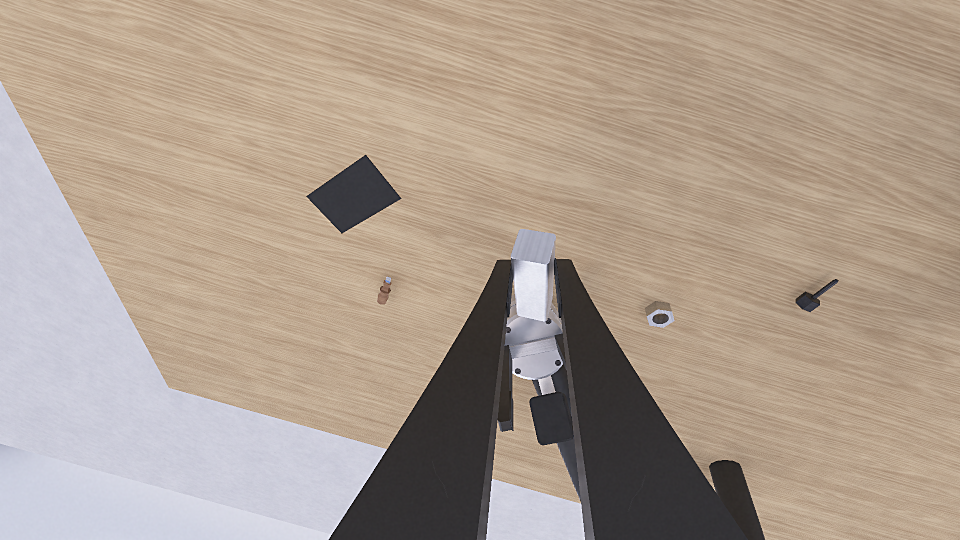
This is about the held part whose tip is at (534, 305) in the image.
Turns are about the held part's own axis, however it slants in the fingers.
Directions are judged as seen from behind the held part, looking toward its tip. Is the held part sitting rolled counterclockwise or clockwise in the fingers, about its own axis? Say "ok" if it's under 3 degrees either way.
clockwise
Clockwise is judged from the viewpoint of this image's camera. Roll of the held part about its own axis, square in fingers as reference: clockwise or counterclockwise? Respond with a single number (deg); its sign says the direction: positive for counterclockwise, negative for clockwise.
-13
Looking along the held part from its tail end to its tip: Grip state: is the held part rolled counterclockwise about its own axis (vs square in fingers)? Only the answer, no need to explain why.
no
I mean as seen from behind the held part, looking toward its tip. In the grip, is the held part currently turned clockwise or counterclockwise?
clockwise
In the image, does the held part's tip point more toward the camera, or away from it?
away
